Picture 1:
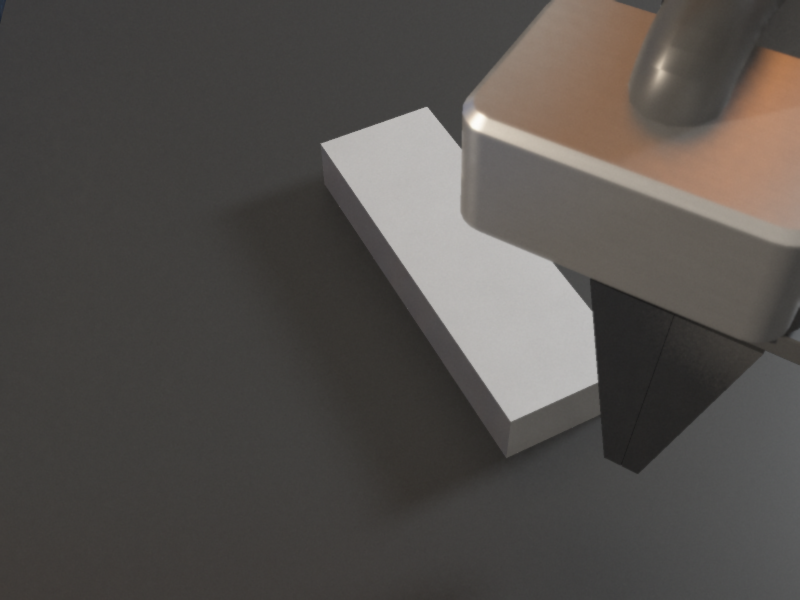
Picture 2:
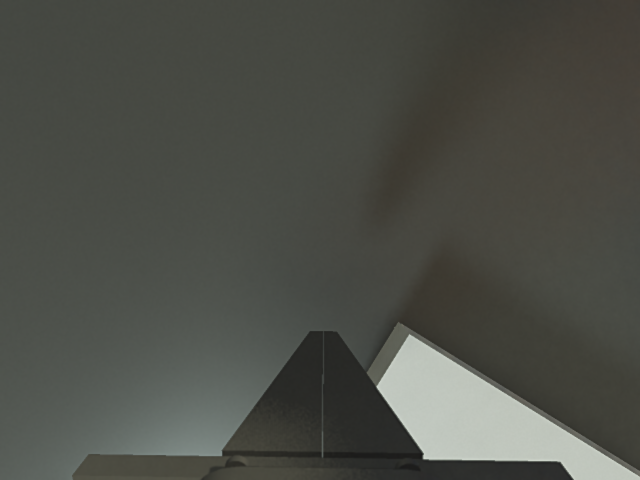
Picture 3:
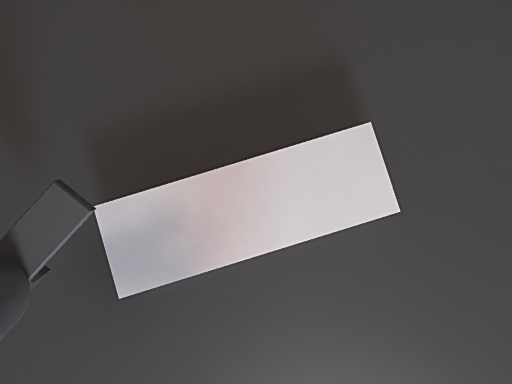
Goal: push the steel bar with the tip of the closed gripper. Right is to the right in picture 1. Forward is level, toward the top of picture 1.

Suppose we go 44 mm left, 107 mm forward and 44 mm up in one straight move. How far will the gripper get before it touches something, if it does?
All the way
